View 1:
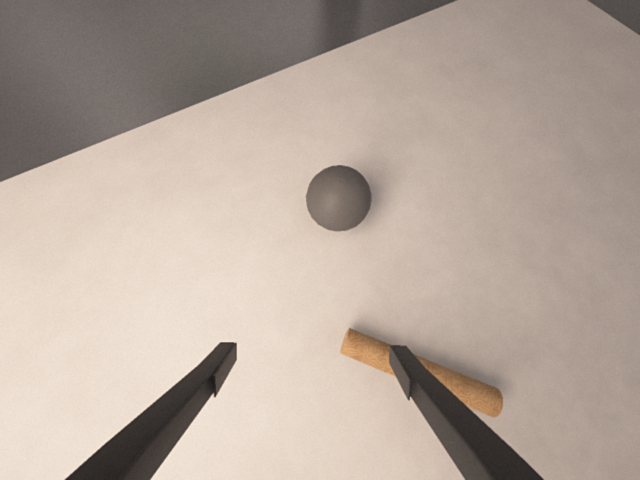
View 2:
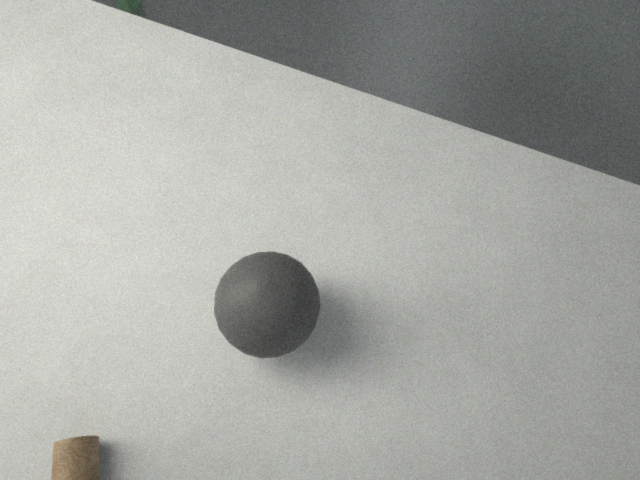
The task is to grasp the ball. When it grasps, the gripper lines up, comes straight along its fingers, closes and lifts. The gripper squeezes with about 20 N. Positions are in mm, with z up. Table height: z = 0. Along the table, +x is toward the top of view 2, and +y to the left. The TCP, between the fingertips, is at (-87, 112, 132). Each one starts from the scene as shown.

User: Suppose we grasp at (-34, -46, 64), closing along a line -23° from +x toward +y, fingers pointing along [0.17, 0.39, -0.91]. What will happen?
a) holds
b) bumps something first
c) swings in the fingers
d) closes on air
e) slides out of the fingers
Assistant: e

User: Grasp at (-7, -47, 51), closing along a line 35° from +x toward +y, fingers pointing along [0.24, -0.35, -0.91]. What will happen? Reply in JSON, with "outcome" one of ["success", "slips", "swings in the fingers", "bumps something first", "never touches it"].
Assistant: {"outcome": "slips"}

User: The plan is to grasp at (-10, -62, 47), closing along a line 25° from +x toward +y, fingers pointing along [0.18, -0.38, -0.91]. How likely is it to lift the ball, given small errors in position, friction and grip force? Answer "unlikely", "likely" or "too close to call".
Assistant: unlikely
